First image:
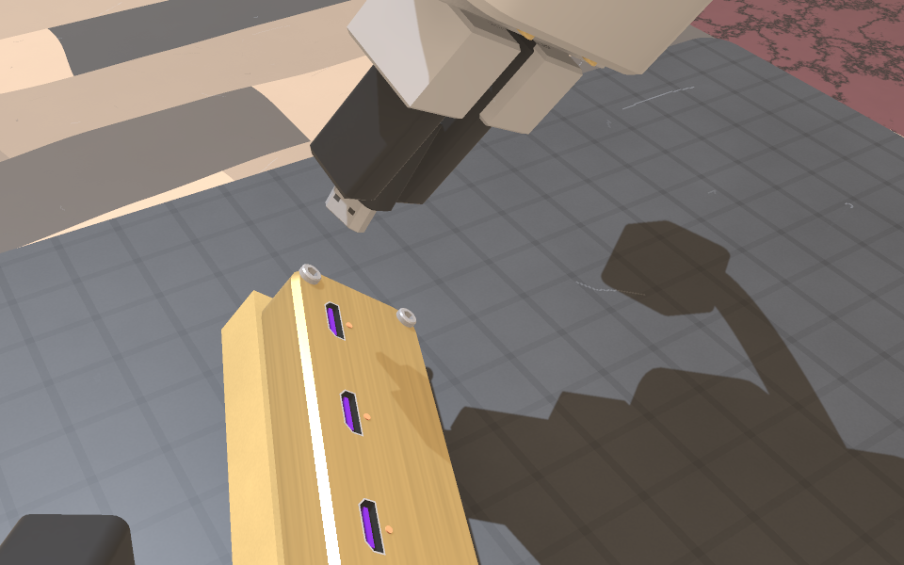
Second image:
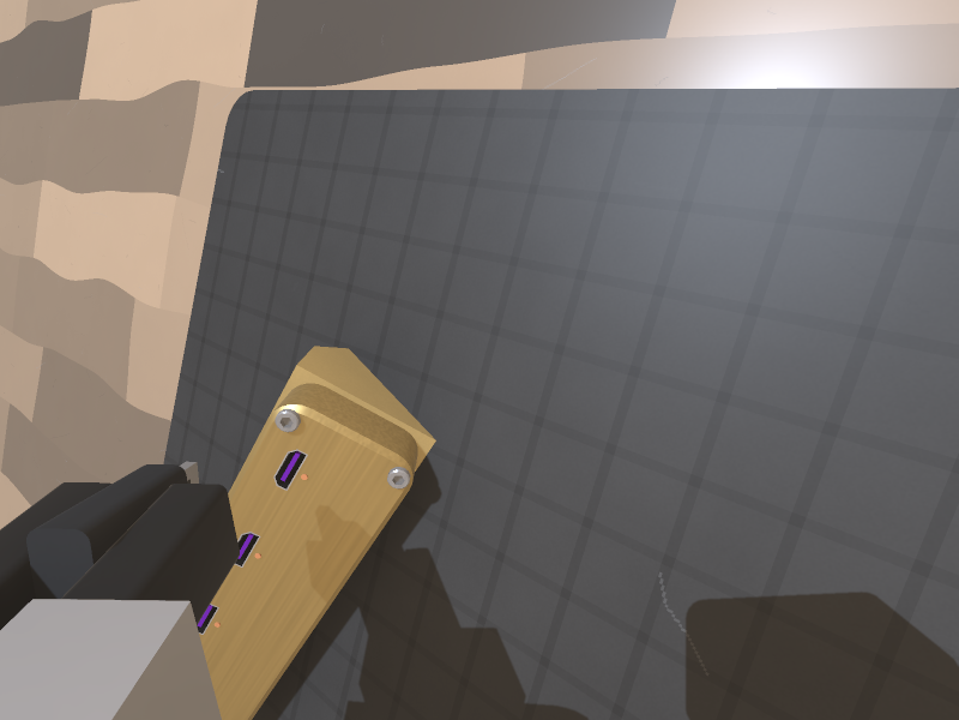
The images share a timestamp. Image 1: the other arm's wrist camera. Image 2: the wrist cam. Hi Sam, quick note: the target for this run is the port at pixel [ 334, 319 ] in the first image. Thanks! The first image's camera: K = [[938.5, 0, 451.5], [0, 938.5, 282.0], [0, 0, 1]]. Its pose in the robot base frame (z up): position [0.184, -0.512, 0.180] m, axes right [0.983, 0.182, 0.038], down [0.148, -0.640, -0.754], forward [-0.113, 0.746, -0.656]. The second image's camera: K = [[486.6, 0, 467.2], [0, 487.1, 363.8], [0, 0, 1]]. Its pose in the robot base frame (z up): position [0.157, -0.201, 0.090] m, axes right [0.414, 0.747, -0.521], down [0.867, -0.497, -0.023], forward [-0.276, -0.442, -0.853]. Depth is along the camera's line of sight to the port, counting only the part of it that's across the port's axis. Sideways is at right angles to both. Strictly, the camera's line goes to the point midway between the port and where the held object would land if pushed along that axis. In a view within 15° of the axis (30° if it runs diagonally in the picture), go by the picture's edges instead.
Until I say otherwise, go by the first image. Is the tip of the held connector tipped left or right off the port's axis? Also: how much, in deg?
9° right
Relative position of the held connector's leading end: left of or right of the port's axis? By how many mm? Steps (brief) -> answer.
Tip at (342, 217), port at (334, 319)
Gap along the axis ≈ 28.6 mm
Pushed straight in, it lands at (283, 287)
Its miss has a component of 59.1 px left
Scale that way ≈ 3.51 px/mm
Offset = 59.1 / 3.51 = 16.8 mm
Answer: 16.8 mm left
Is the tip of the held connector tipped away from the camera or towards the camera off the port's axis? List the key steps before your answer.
Tip at (342, 217)
10 mm back along its center line: (359, 187)
If it were straight, that would be at (363, 191)
The difference has a component of 1.1 px away from the camera
At about 1.5 px/mm, that's 1.1 / 1.5 = 0.7 mm
Its tail end leans asin(0.7 / 10) = 4° that way, so its tip points towards the camera
Answer: Towards
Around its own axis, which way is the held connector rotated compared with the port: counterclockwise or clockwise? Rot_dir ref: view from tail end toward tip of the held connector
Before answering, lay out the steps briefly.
Across its tip, its midline runs from (326, 202) to (358, 233)
Matched to the port, that would run from (336, 205) to (347, 230)
So it's rolled about 31° counterclockwise
Answer: Counterclockwise
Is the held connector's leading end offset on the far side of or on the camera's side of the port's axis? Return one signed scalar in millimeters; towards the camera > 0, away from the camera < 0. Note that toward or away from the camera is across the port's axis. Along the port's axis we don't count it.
4.6
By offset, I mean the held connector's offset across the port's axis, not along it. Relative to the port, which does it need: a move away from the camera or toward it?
away
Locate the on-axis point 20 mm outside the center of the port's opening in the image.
(375, 273)
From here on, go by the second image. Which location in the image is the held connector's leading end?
(191, 489)
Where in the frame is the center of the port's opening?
(289, 468)
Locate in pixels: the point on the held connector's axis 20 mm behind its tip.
(133, 532)
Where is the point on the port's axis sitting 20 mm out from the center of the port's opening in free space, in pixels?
(262, 510)
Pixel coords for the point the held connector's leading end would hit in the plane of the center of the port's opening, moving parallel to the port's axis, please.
(243, 431)
